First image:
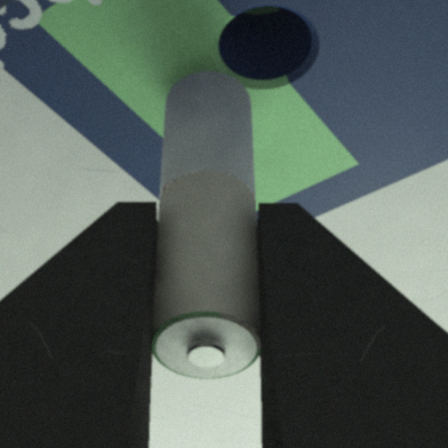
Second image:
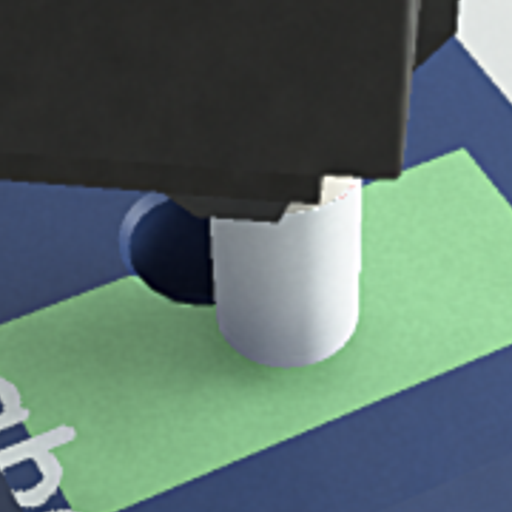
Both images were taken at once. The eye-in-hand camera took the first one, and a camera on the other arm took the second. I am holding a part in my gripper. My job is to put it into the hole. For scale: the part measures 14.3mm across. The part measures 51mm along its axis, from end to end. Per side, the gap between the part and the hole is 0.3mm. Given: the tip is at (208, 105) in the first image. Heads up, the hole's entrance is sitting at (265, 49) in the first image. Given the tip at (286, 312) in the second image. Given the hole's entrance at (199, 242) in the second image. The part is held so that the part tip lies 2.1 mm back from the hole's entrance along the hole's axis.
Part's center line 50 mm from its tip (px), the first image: (206, 348)
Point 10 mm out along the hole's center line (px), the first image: (268, 92)
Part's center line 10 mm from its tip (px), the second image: (285, 250)
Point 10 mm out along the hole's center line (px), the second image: (205, 180)
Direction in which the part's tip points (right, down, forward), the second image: [0.06, 0.62, 0.78]
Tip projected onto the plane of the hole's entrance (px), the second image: (285, 324)
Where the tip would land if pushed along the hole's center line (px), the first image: (208, 96)
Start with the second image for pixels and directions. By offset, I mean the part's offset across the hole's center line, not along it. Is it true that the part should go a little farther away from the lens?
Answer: Yes
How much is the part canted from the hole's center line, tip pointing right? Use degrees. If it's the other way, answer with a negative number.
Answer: 5.9
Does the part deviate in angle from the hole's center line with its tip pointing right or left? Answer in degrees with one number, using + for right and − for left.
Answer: 5.9
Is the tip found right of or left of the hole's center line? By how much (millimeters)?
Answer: Right, 9.7 mm
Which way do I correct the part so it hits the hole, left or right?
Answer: left
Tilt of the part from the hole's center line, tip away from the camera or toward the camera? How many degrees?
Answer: Away, 0.8°
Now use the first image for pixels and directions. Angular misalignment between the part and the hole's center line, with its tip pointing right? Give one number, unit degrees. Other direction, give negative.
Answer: 0.6
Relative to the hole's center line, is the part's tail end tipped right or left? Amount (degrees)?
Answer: Left, 0.6°
